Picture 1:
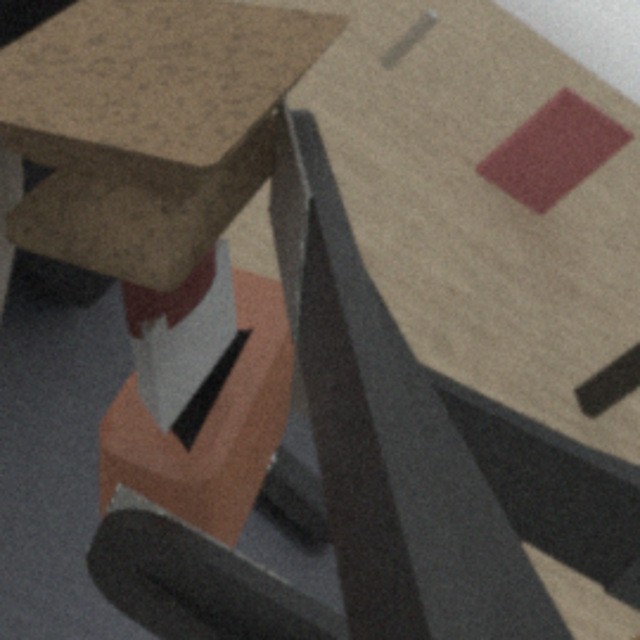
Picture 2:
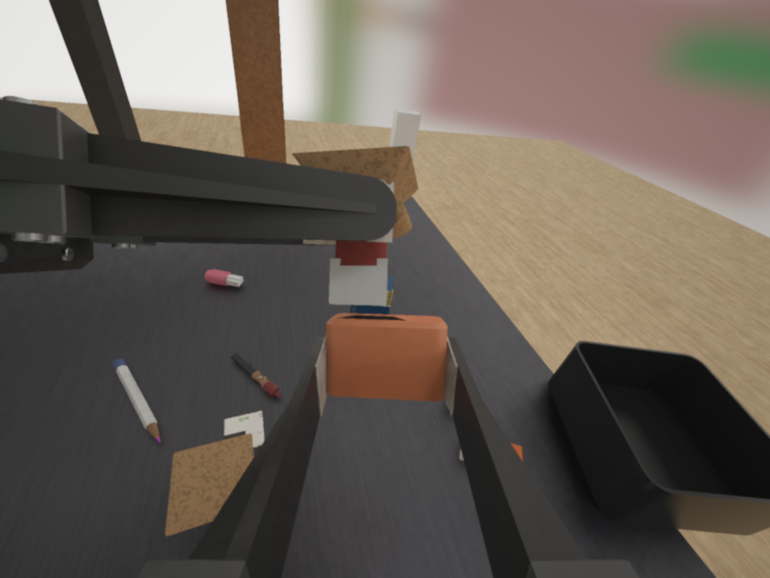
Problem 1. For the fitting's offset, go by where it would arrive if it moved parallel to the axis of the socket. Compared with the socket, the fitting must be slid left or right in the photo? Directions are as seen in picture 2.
Right
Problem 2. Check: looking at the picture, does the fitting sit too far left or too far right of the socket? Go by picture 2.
Too far left
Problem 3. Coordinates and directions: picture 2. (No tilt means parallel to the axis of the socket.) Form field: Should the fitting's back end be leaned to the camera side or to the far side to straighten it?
The back end should be leaned 7.5° to the camera side.
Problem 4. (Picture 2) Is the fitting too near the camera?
No
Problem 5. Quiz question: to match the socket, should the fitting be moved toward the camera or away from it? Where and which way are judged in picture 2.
Toward it
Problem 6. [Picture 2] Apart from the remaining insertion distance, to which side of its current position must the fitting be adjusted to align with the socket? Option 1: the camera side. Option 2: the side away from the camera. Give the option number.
1
